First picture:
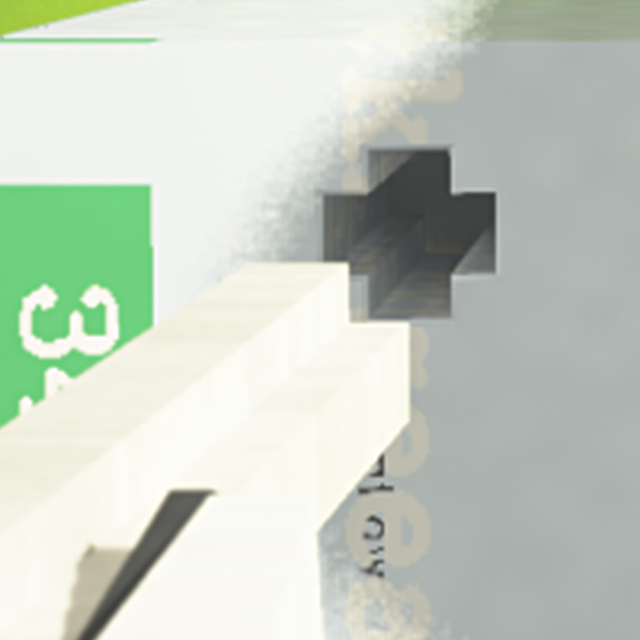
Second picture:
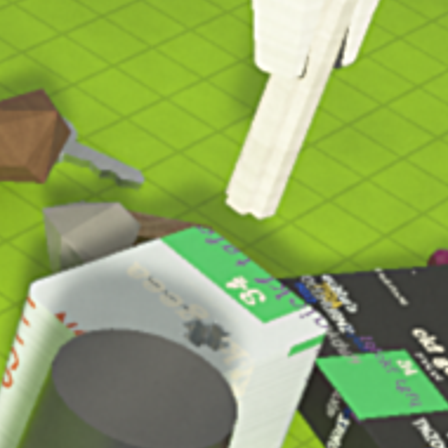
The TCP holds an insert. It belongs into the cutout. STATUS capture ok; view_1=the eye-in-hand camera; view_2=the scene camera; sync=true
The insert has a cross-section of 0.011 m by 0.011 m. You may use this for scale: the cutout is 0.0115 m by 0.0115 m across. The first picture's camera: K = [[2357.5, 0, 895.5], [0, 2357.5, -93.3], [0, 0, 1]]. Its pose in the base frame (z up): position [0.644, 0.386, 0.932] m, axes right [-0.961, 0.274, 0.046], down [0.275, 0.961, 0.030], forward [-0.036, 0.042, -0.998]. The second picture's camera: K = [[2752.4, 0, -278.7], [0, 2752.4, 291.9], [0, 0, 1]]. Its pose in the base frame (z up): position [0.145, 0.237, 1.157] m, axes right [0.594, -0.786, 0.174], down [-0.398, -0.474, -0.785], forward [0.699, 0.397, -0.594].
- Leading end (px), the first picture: [299, 371]
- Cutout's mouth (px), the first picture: [408, 235]
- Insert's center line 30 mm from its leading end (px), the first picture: [98, 553]
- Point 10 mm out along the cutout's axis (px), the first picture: [383, 261]
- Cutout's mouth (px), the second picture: [206, 333]
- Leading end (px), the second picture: [249, 203]
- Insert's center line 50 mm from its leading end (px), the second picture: [321, 20]
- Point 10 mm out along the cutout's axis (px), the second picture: [217, 301]
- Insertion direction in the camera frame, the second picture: [-0.17, 0.79, 0.59]
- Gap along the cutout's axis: 39 mm
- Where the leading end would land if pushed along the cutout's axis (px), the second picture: [203, 333]
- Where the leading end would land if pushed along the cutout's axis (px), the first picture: [419, 239]

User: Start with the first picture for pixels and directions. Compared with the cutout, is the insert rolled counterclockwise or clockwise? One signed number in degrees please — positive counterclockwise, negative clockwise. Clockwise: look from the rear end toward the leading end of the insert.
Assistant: 0.0

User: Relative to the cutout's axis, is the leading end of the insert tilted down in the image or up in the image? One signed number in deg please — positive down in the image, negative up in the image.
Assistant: -0.1

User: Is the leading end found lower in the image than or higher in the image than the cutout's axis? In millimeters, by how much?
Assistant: 0 mm

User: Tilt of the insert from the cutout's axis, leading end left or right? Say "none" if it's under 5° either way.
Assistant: none
